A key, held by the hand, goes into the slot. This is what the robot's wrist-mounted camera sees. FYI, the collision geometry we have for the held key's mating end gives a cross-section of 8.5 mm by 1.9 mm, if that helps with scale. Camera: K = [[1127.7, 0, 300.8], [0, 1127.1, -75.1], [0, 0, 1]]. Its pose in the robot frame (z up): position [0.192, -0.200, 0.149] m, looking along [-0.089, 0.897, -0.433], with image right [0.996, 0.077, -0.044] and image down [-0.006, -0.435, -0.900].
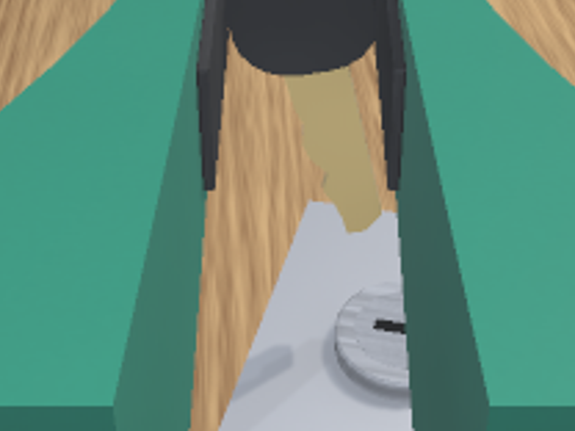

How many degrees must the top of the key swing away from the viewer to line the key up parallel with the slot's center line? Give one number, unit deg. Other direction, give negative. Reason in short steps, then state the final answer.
Tip at (355, 227)
30 mm back along its center line: (316, 72)
If it were straight, that would be at (350, 50)
The difference has a component of 17.2 px toward the viewer
At about 4.12 px/mm, that's 17.2 / 4.12 = 4.2 mm
Its top leans asin(4.2 / 30) = 8° that way, so its tip points away from the viewer
So: 8
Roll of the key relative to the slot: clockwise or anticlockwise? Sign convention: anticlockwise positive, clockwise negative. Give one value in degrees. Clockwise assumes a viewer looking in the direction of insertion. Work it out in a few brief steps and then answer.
Across its tip, its midline runs from (347, 228) to (364, 226)
Matched to the slot, that would run from (347, 226) to (364, 227)
So it's rolled about 14° anticlockwise
So: 14
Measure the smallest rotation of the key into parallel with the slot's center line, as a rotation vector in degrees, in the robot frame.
[-8, 8, 0]
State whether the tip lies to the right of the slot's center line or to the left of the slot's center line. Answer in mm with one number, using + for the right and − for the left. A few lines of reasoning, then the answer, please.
Tip at (355, 227), slot at (404, 328)
Gap along the axis ≈ 12.5 mm
Pushed straight in, it lands at (357, 292)
Its miss has a component of 46.1 px to the left
Scale that way ≈ 6.83 px/mm
Offset = 46.1 / 6.83 = 6.7 mm
So: -6.7
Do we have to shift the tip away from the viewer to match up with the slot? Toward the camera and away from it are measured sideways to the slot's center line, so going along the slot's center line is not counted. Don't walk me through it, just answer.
No
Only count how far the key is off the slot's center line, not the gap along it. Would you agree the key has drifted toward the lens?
No
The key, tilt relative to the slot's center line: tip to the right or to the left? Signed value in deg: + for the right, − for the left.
8
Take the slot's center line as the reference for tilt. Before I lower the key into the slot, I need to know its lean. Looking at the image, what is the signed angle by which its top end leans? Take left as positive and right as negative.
8°
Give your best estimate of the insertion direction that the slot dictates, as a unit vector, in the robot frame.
[0.00, 0.00, -1.00]
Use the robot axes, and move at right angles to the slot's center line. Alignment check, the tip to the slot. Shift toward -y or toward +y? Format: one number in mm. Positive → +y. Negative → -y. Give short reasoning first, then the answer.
Move to the right ≈ 6.7 mm, along [1.00, 0.03, 0.00]
Move away from the viewer ≈ -7.0 mm, along [-0.03, 1.00, 0.00]
y: 6.7 × 0.03 + -7.0 × 1.0 = -6.8 mm
So: -6.8
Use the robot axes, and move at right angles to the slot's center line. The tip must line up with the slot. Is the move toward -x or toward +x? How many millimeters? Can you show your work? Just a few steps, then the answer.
Move to the right ≈ 6.7 mm, along [1.00, 0.03, 0.00]
Move away from the viewer ≈ -7.0 mm, along [-0.03, 1.00, 0.00]
x: 6.7 × 1.0 + -7.0 × -0.03 = 6.9 mm
So: +x, 6.9 mm
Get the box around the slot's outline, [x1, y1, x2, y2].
[373, 318, 435, 339]
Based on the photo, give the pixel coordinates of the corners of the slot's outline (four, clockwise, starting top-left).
(376, 318), (435, 328), (433, 339), (373, 329)
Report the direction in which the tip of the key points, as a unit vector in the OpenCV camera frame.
[0.20, 0.82, 0.54]
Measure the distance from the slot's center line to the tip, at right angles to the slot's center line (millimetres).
9.7 mm
